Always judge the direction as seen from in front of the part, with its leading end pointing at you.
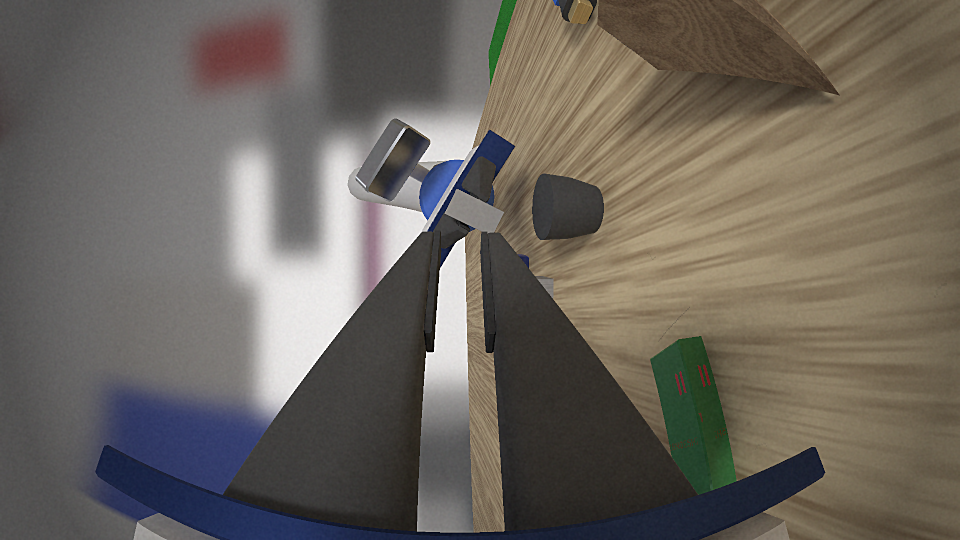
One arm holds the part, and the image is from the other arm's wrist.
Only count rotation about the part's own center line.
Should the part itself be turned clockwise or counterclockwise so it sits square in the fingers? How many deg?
5° clockwise
